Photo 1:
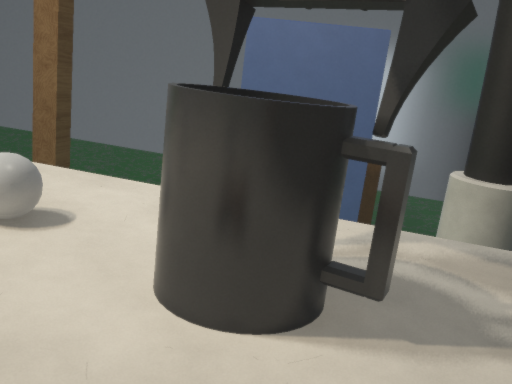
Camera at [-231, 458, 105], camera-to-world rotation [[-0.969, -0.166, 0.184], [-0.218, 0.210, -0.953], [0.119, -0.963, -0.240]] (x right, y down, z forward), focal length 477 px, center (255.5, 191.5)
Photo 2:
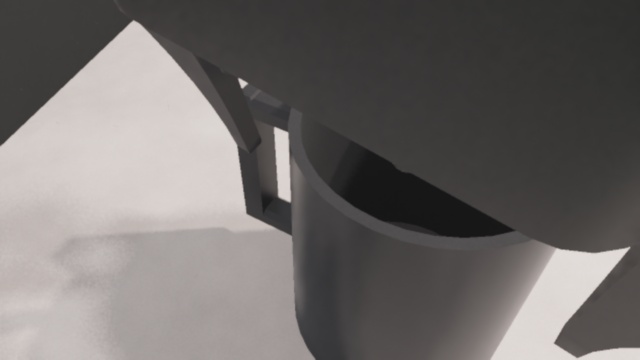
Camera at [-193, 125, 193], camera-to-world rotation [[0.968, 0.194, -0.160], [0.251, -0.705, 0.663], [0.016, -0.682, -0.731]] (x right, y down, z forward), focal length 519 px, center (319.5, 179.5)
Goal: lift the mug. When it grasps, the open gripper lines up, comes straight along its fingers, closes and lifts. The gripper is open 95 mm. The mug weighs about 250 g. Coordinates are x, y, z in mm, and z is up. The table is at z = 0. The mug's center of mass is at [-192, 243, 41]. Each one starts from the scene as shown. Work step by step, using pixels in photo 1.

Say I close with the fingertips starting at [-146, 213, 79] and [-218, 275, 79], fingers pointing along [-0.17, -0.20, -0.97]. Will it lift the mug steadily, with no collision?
Open fingertips: [195, 116] and [320, 152]
Their height above the table: 79 mm
Way in: clear.
The fingers overlap it by 18 mm from their tips.
Width at the pads: 83 mm
Once gripped, the pads press on it head-on.
Weight: about 250 g
Center of mass: [260, 213]
The pads can hold that.
Answer: Yes.

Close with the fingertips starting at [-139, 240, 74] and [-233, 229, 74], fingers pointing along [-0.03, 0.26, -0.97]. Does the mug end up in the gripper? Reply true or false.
Open fingertips: [162, 128] and [358, 155]
Their height above the table: 74 mm
Way in: clear.
The fingers overlap it by 24 mm from their tips.
Width at the pads: 82 mm
Once gripped, the pads press on it about 10° from head-on.
Weight: about 250 g
Center of mass: [260, 213]
The pads can hold that.
Answer: true
